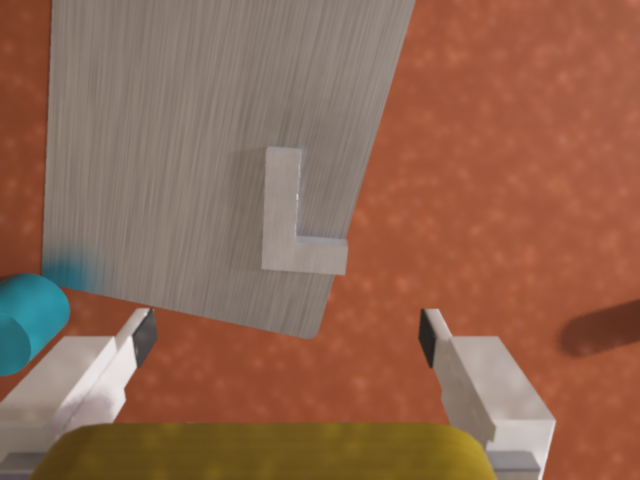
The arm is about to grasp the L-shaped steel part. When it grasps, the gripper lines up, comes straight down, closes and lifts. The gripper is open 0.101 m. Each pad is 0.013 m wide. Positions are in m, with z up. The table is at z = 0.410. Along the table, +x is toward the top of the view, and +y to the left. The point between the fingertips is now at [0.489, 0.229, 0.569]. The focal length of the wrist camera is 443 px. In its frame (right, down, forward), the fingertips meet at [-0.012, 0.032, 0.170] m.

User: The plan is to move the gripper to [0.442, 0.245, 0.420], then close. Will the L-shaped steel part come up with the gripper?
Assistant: No

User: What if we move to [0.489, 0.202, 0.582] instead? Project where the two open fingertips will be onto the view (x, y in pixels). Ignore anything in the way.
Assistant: [217, 343] and [501, 343]

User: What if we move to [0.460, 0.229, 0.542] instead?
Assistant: [183, 347] and [401, 347]
